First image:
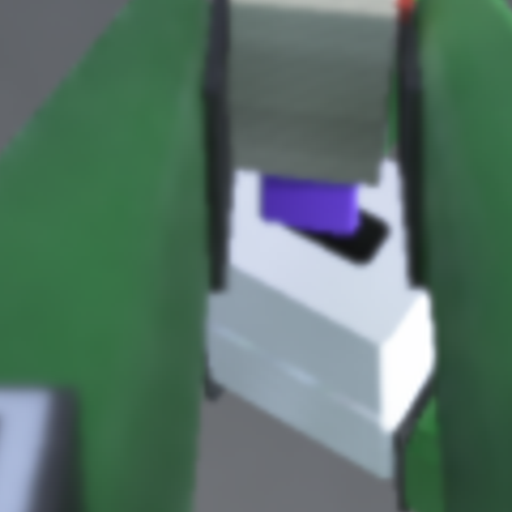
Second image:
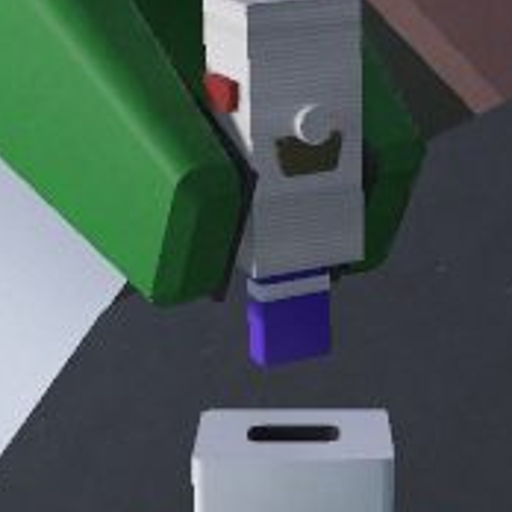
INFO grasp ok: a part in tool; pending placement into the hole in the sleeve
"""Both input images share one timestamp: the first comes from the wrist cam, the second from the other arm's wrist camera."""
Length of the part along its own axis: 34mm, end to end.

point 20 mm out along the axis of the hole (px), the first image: (324, 74)
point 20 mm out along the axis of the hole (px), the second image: (291, 230)
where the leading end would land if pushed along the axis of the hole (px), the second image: (291, 421)

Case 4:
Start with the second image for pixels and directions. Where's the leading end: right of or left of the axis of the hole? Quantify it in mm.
0.2 mm left

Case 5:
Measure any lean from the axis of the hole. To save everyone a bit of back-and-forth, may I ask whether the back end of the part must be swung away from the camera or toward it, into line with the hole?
Away

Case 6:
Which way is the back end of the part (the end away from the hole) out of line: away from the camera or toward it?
Toward it
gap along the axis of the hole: 6.9 mm
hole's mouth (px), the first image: (333, 223)
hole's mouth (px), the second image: (293, 433)
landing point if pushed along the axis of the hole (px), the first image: (311, 258)

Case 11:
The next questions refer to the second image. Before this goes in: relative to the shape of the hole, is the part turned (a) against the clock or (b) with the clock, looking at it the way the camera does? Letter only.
a
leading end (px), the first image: (308, 211)
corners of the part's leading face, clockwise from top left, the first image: (263, 187), (359, 199), (354, 235), (257, 223)
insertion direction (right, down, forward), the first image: [0.06, 0.70, 0.72]

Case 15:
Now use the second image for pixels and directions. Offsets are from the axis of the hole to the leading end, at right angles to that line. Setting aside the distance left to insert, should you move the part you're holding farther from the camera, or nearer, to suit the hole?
Nearer

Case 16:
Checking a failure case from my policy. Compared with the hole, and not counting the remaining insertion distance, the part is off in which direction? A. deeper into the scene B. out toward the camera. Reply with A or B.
A
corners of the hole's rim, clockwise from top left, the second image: (250, 426), (337, 425), (337, 440), (249, 441)
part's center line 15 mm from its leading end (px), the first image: (314, 83)
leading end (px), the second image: (290, 355)
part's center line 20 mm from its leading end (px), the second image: (284, 154)

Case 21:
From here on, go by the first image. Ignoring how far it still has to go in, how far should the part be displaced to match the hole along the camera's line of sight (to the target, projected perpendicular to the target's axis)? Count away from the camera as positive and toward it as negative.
+3.1 mm

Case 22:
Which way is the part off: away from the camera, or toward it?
toward
